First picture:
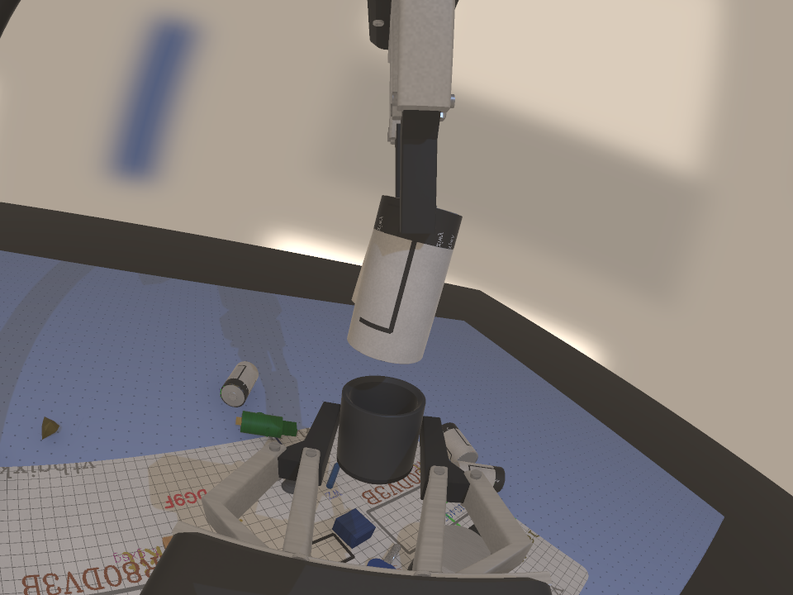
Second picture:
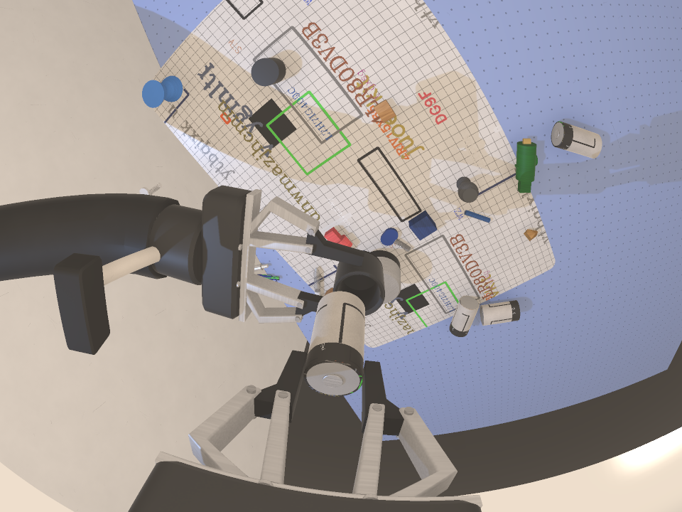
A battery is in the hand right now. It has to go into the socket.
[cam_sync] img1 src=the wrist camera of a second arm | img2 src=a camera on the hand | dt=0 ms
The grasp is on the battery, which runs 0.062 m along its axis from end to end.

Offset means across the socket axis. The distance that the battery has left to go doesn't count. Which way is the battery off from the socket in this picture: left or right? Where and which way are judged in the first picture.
left
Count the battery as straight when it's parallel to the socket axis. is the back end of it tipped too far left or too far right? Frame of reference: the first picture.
right
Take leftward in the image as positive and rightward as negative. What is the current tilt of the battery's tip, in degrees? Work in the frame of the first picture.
7°
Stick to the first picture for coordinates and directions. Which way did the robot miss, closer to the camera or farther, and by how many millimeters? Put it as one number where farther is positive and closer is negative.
-12.0 mm
